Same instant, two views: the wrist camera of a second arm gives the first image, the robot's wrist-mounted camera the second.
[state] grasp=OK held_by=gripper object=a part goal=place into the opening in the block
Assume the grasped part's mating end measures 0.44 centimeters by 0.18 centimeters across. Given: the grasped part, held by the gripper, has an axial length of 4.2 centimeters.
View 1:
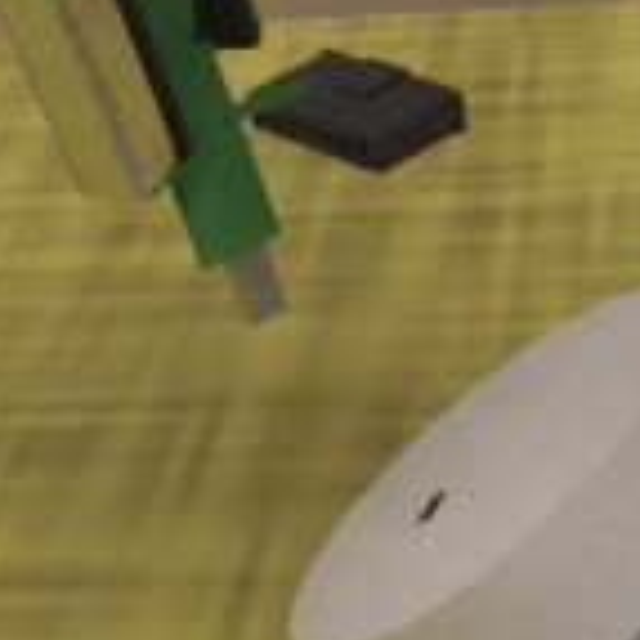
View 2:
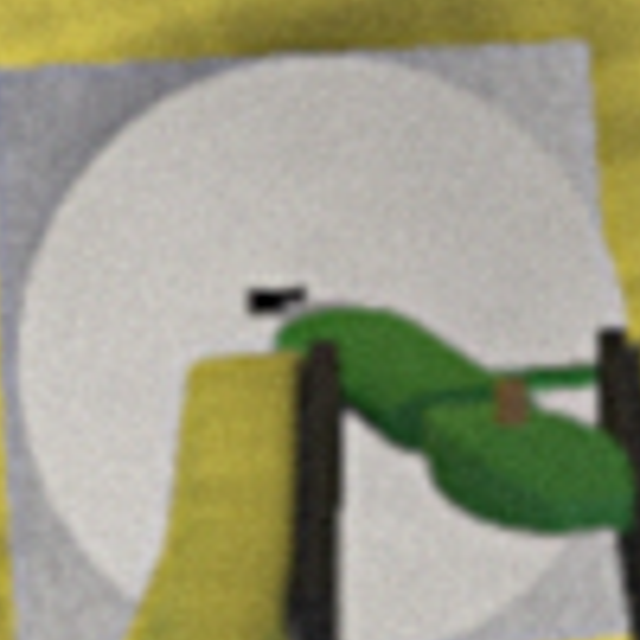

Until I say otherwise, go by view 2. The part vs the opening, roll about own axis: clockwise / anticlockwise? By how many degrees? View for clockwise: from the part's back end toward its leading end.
Hard to tell from this view: probably between 8° clockwise and 21° anticlockwise. I'd look again from closer, or from another side.
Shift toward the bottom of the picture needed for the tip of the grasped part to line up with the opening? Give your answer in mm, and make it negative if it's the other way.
-1.2
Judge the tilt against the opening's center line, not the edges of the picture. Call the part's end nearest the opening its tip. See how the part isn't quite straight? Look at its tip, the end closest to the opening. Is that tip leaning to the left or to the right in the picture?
Left
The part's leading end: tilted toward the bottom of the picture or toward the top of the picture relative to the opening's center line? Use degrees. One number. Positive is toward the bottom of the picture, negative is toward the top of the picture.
-16
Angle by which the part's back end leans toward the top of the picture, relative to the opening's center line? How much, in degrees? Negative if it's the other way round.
-16
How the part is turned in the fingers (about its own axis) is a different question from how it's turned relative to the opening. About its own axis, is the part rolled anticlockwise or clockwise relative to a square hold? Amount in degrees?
Can't tell exactly from this view: somewhere between 18° clockwise and 10° anticlockwise. I'd look again from closer, or from another side.
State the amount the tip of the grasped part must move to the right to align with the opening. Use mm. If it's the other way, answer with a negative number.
-0.1
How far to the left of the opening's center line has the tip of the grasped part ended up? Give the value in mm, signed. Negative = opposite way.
-0.1
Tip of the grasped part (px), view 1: (268, 317)
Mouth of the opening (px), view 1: (431, 507)
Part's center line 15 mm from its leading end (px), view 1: (209, 164)
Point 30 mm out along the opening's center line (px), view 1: (222, 280)
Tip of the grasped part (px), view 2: (312, 311)
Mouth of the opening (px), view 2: (276, 302)
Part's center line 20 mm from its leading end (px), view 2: (427, 396)
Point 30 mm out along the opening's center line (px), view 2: (319, 293)
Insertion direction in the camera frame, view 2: [-0.13, 0.19, 0.97]
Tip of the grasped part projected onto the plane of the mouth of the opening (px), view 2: (277, 316)
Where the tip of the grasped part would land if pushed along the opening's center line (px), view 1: (439, 503)
